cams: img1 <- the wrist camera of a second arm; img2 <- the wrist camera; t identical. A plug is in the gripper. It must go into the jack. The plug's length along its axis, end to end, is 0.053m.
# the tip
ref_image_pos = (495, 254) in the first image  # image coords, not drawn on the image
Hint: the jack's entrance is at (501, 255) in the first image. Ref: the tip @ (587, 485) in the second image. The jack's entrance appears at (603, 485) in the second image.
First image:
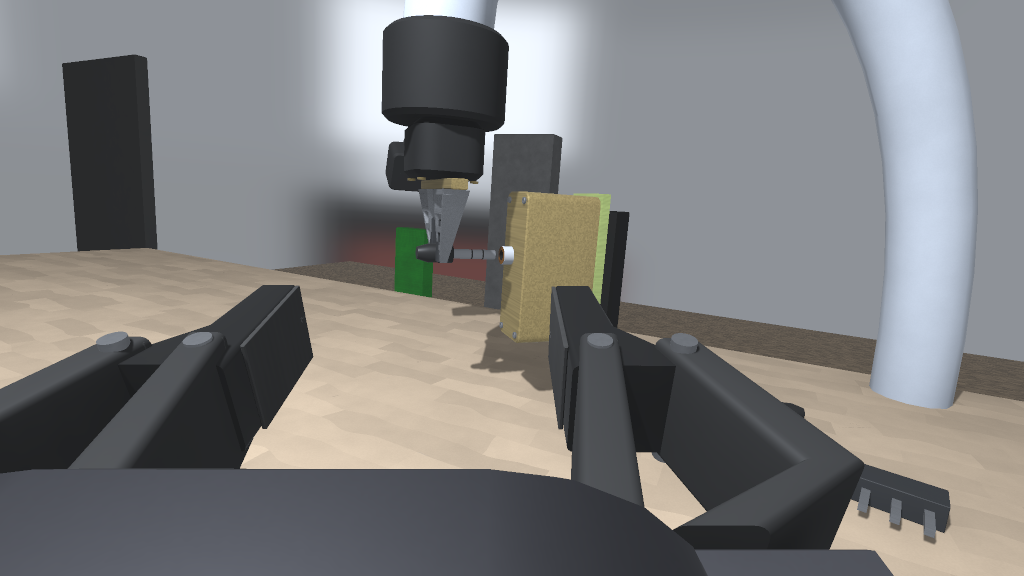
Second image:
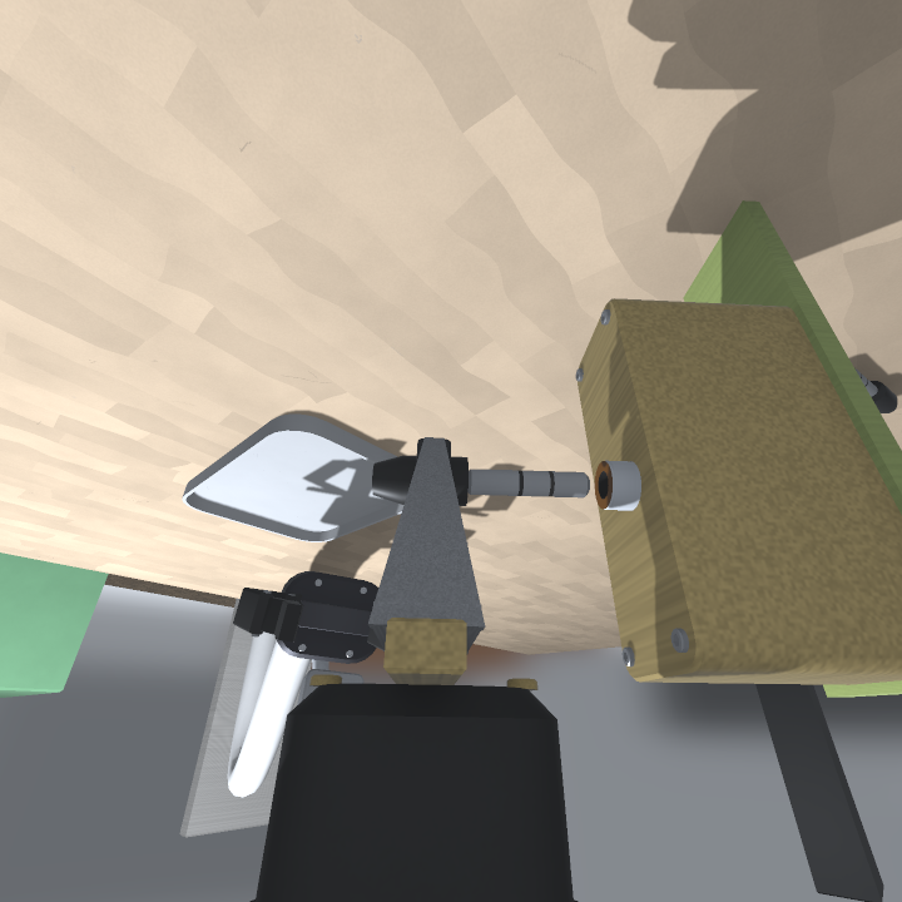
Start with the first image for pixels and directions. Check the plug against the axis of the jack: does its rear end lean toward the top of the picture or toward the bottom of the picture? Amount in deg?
0 degrees
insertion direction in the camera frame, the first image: [0.93, 0.00, 0.36]
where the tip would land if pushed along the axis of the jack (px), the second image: (603, 485)
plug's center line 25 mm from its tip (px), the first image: (459, 253)
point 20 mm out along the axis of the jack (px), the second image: (523, 482)
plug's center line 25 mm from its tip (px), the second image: (486, 482)
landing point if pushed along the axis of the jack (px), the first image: (501, 254)

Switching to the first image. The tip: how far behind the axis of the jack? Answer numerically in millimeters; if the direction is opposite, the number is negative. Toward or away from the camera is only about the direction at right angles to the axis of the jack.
0.1
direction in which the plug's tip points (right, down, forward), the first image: [0.93, 0.00, 0.36]
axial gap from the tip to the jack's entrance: 4.1 mm
